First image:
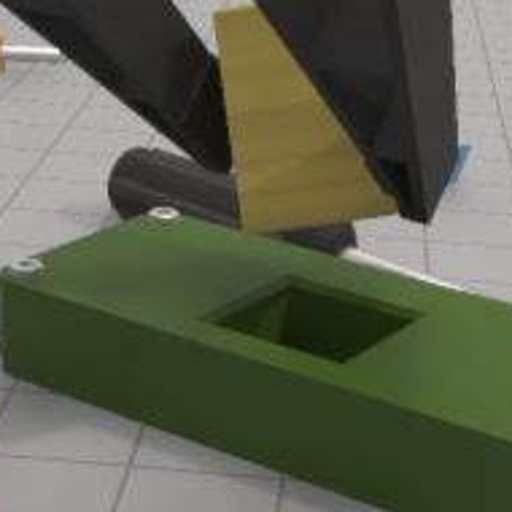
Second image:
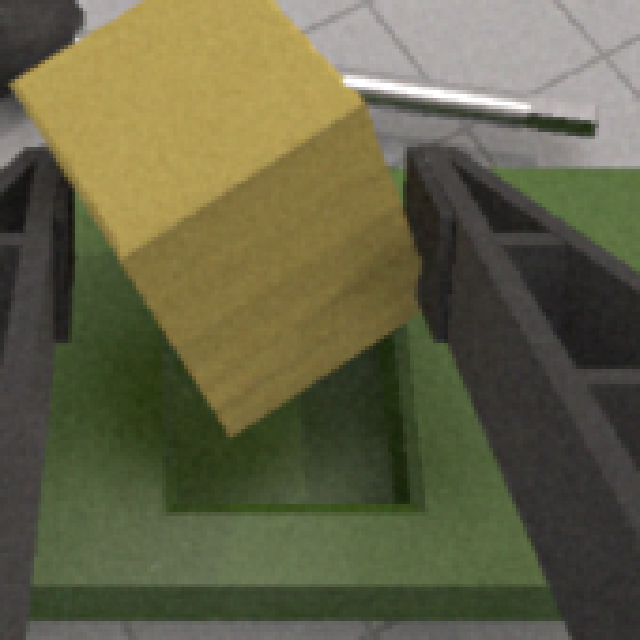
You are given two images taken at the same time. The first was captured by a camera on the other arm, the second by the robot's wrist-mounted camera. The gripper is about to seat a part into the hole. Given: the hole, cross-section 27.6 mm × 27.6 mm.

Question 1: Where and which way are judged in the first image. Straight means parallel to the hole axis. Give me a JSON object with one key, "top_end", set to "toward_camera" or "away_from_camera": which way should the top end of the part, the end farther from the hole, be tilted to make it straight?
{"top_end": "toward_camera"}
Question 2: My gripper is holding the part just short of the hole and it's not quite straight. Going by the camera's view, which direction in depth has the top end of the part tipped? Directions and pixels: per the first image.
Away from the camera
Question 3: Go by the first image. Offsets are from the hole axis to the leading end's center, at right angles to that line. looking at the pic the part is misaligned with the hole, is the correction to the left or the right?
to the left
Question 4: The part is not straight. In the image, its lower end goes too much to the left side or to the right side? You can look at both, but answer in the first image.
right
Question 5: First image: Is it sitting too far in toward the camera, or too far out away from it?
Too far out away from it
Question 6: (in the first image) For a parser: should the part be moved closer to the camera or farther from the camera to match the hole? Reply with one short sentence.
It should be moved closer to the camera.
